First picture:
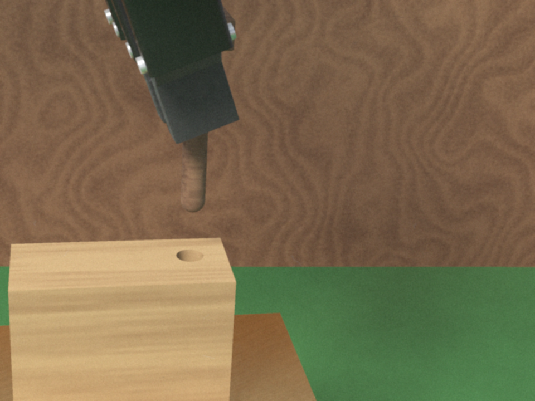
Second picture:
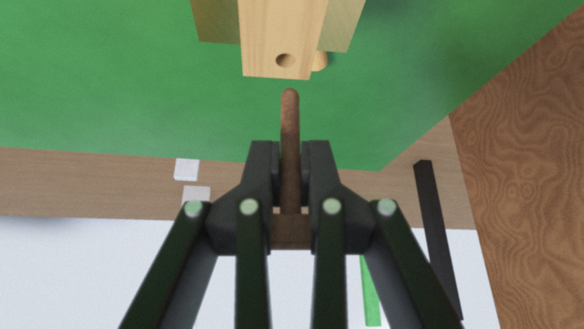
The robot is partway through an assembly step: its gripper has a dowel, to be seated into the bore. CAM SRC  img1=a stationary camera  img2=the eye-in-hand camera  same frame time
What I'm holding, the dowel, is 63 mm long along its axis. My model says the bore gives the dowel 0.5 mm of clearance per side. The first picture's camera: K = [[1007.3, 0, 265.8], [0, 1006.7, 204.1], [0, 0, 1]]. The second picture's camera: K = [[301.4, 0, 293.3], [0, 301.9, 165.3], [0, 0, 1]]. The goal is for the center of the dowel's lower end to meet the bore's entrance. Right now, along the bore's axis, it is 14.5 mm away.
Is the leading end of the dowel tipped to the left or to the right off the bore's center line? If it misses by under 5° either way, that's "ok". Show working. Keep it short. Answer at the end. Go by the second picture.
Leading end at (289, 89)
50 mm back along its center line: (290, 209)
If it were straight, that would be at (290, 209)
The difference has a component of 0.0 px to the left
At about 2.9 px/mm, that's 0.0 / 2.9 = 0.0 mm
Its rear end leans asin(0.0 / 50) = 0° that way
=> ok
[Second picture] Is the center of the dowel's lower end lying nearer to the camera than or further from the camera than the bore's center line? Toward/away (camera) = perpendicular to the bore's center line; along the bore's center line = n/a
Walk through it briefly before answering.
The second picture: leading end at (289, 89), bore at (285, 60)
The first picture: leading end at (192, 211), bore at (189, 255)
Let g be the gap along the axis, d the offset away from the second picture's camera, and s the offset to the right in the second picture
s ≈ 1.9 mm
In the second picture it looks 11.3 mm out along the axis: 0.74 g + 0.67 d - 0.01 s = 11.3
In the first picture it looks 0.4 mm across the axis (right is positive): 0.97 d - 0.24 s = 0.4
Solving: g = 14.5 mm, d = 0.9 mm
=> Further
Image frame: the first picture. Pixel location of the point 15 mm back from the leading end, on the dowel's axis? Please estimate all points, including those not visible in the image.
(194, 166)
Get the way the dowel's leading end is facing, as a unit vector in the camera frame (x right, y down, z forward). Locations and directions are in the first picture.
[-0.06, 0.91, 0.40]
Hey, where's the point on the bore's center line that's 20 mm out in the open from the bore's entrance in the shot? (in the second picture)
(285, 100)
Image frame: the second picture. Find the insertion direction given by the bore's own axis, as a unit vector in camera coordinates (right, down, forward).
[-0.01, -0.92, 0.39]
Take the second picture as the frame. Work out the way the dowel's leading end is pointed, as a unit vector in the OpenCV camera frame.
[-0.01, -0.92, 0.39]
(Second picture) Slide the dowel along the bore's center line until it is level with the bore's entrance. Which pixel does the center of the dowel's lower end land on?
(289, 62)
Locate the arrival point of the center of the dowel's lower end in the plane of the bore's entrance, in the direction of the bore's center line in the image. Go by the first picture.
(191, 252)
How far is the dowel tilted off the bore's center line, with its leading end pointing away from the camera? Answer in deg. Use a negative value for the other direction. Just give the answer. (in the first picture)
0
